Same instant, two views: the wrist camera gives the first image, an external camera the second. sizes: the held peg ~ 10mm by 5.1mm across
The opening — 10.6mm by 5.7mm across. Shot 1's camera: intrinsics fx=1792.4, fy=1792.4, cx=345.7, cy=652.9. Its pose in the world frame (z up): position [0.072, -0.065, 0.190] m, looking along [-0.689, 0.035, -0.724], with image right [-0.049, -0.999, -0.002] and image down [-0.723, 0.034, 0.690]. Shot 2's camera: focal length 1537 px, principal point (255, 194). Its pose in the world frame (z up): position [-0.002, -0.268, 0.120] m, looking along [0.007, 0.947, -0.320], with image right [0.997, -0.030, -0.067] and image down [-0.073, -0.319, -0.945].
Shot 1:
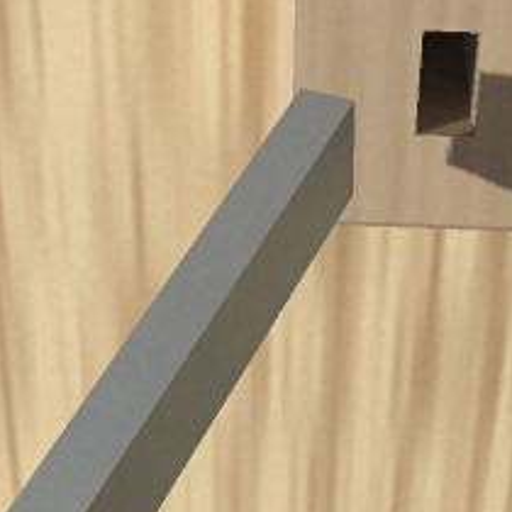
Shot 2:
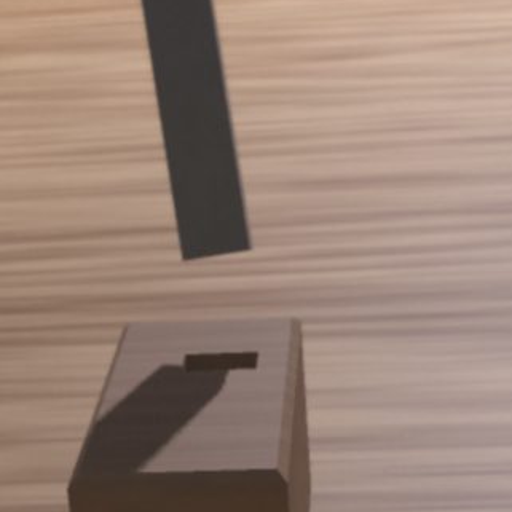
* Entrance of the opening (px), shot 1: (448, 84)
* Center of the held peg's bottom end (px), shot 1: (327, 142)
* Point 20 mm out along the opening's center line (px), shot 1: (457, 190)
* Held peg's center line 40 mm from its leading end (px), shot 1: (143, 424)
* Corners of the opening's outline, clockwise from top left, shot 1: (422, 30), (484, 32), (473, 137), (414, 134)
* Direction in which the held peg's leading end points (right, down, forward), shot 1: [0.35, -0.72, 0.60]
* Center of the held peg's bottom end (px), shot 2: (218, 255)
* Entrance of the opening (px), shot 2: (220, 361)
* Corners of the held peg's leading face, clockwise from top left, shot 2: (182, 261), (187, 260), (253, 249), (250, 250)
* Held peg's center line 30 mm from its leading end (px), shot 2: (186, 53)
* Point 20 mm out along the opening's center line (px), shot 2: (209, 228)
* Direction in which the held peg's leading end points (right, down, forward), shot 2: [0.16, 0.99, -0.03]
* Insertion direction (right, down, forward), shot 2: [0.07, 0.94, 0.32]
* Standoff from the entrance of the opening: 12 mm
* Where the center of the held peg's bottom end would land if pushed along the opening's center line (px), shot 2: (224, 328)
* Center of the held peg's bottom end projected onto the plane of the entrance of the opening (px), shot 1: (328, 83)
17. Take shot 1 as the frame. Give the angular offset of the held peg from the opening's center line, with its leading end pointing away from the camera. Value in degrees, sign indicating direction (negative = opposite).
-5
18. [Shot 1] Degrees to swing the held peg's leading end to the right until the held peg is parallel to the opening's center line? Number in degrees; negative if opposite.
-21
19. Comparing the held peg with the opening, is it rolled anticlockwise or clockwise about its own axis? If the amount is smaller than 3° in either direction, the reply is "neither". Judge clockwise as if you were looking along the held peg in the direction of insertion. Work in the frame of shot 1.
neither
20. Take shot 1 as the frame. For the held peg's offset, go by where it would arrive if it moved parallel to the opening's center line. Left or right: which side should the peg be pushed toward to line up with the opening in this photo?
right
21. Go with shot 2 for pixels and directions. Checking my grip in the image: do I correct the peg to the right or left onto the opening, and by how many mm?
Left, 1 mm
